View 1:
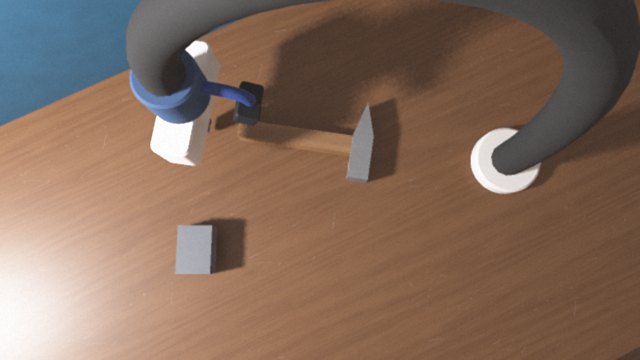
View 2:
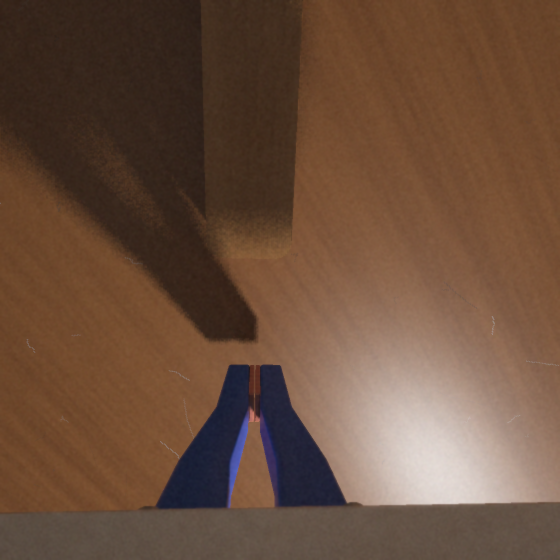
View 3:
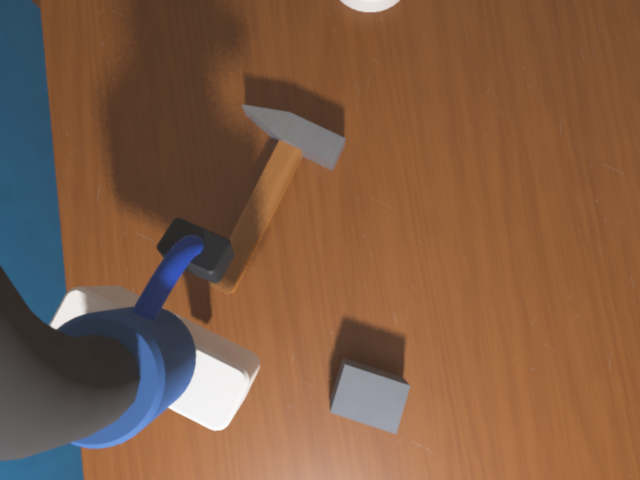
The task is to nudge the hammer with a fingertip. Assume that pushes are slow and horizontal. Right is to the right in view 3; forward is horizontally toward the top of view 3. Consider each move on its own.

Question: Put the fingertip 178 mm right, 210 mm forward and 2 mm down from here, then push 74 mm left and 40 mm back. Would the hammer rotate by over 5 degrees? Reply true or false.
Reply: true

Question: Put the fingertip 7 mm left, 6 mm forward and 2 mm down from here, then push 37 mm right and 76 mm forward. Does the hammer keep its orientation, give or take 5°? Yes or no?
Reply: Yes

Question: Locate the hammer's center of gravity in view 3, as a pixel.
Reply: [296, 143]

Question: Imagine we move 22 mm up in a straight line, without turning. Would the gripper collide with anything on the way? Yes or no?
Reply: No

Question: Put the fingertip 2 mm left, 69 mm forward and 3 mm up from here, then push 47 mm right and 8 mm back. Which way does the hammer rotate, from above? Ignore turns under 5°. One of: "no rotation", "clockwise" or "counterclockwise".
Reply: counterclockwise

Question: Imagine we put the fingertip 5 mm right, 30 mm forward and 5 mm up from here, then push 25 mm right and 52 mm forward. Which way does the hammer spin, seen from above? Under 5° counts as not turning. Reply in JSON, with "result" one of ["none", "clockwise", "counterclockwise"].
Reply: {"result": "none"}
